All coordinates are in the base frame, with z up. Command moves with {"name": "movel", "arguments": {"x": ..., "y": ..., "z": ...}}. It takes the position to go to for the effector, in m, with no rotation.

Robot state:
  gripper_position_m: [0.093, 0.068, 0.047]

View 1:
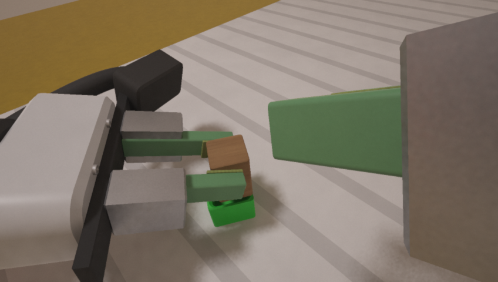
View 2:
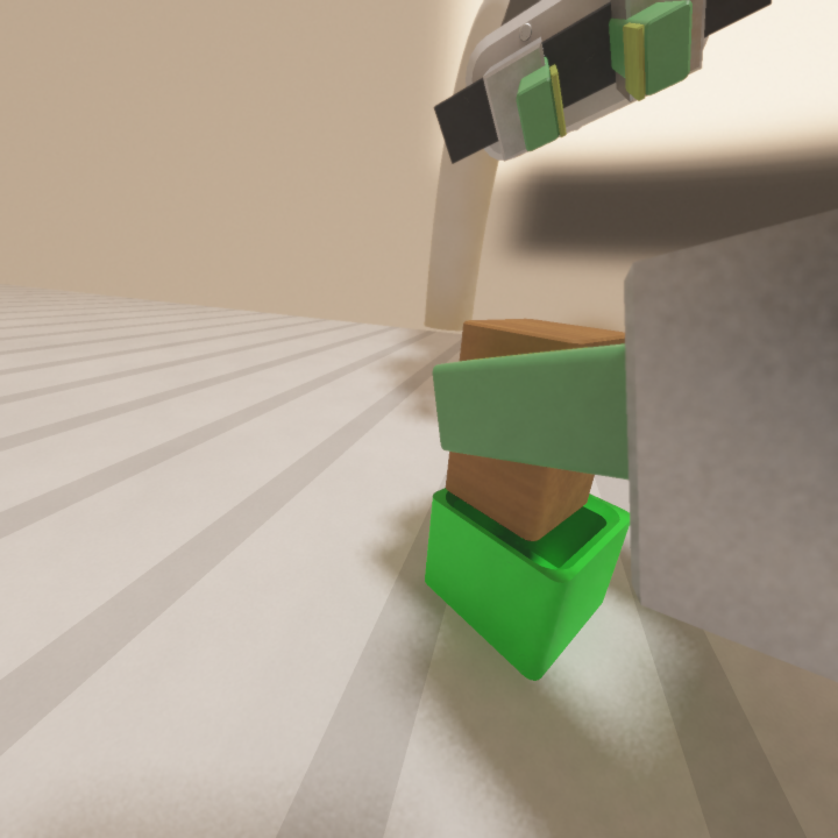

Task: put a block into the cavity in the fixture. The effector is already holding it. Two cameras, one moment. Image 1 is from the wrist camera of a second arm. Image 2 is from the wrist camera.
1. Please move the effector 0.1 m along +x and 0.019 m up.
{"name": "movel", "arguments": {"x": 0.193, "y": 0.068, "z": 0.066}}
